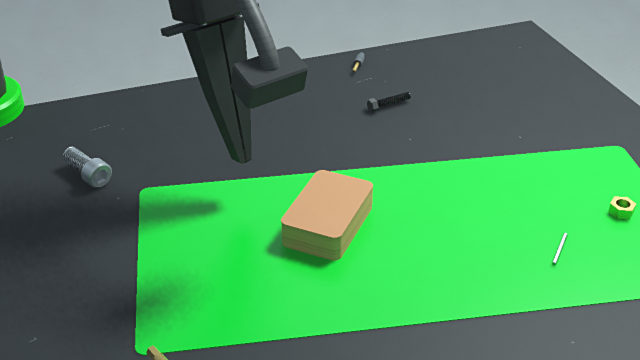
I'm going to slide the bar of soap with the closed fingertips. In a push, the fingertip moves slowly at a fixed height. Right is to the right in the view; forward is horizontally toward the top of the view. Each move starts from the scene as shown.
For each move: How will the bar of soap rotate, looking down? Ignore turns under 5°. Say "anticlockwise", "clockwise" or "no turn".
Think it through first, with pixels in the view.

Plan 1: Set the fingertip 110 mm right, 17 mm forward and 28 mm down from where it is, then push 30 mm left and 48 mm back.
Center of mass: (328, 213)
Path: (366, 175) to (333, 208)
The line of the push goes through the center of mass.
That leaves almost no lever to turn it.
Answer: no turn

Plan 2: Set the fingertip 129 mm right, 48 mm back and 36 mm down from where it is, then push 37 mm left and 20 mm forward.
Center of mass: (328, 213)
Path: (391, 228) to (348, 213)
Looking along the push, its line passes 17 mm right of the center of mass.
Pushing on the right turns it counterclockwise.
Answer: anticlockwise

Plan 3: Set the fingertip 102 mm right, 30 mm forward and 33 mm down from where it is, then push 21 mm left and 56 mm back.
Center of mass: (328, 213)
Path: (356, 171) to (334, 208)
Looking along the push, its line passes 1 mm left of the center of mass.
That leaves almost no lever to turn it.
Answer: no turn
